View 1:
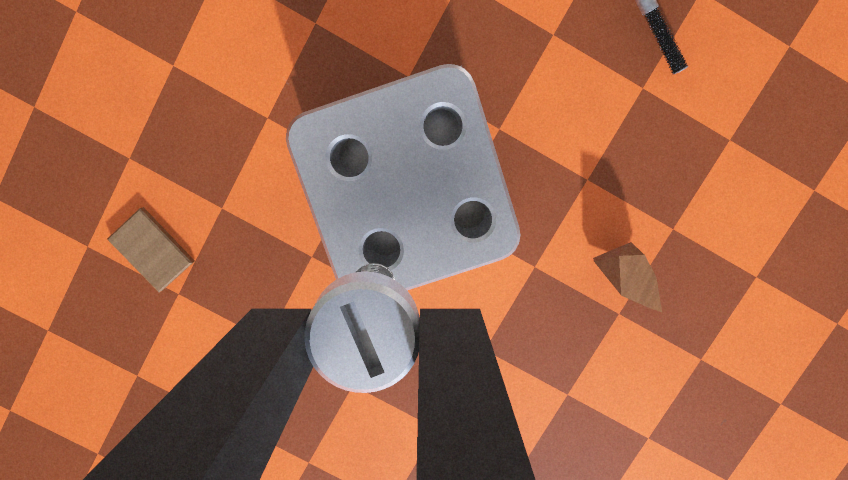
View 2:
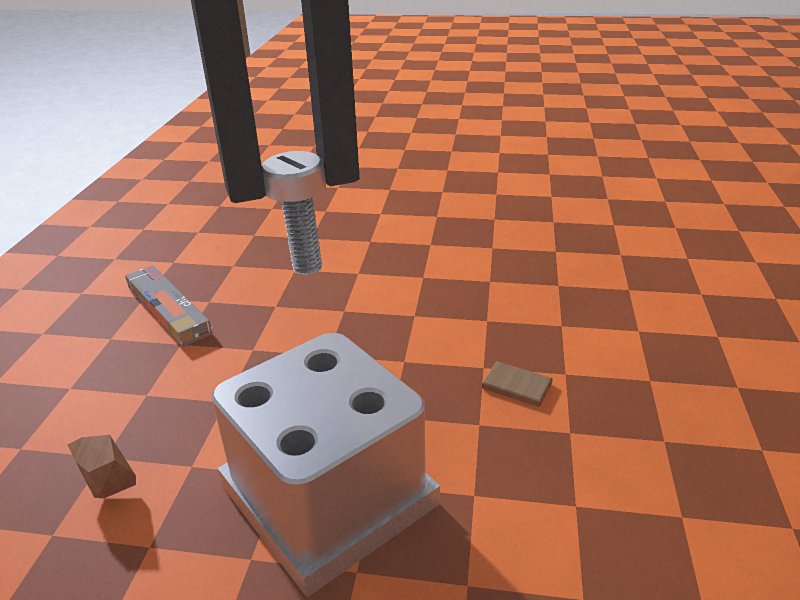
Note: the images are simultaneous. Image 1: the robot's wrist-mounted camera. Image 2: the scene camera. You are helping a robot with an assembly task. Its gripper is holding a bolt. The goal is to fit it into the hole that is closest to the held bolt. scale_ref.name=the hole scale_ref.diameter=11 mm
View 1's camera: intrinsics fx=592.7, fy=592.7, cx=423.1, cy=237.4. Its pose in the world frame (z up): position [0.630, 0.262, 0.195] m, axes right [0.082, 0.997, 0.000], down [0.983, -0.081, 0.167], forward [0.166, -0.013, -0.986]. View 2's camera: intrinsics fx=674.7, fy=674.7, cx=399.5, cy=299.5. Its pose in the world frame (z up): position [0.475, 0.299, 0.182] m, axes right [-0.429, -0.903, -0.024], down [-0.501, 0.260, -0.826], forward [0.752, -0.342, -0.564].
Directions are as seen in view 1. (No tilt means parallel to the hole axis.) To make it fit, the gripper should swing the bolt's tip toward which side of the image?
Right
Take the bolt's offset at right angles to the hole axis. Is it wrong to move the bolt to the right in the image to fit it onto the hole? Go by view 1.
Yes
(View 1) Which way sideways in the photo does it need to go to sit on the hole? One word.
left
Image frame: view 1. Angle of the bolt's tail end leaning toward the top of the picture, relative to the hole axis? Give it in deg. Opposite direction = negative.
0
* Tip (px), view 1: [373, 284]
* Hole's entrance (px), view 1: [381, 250]
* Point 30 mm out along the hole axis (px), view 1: [372, 273]
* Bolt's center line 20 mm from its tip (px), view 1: [368, 309]
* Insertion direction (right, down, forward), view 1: [0.00, -0.17, 0.99]
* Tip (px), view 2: [307, 267]
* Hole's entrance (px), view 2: [322, 360]
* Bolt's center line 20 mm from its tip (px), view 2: [299, 213]
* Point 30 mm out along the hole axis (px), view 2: [314, 291]
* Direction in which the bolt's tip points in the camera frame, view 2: [0.05, 0.82, 0.57]
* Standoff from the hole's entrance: 0.0396 m
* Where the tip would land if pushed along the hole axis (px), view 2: [318, 360]
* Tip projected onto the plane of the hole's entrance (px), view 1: [385, 250]
